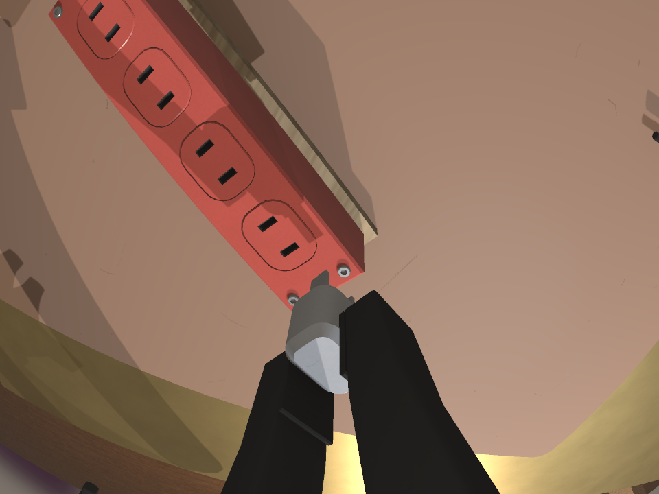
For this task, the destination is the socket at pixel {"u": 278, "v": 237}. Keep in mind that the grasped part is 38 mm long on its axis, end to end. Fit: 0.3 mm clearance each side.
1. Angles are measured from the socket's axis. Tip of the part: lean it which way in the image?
Right
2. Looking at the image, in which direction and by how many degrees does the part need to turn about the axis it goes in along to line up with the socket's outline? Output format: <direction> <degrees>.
clockwise 5
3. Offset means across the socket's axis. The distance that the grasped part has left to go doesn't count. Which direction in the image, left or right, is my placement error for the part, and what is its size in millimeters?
Right, 22.7 mm
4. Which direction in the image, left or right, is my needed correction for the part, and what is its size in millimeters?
Left, 22.7 mm
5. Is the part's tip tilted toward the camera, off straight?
No.
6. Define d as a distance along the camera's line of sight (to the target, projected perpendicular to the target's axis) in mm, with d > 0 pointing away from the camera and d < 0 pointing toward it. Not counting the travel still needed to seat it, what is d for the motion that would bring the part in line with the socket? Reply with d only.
-3.3
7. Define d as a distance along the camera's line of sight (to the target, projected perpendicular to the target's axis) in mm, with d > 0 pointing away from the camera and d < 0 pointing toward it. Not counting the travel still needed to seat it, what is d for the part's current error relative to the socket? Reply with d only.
3.3
